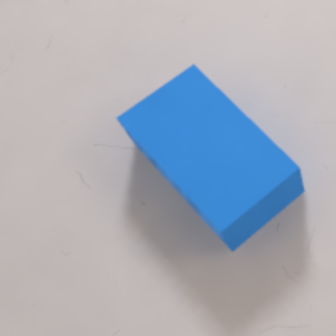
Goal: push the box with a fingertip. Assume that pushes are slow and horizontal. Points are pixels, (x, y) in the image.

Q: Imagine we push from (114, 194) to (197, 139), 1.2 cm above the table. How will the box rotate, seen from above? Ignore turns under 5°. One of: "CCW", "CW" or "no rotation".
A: CW
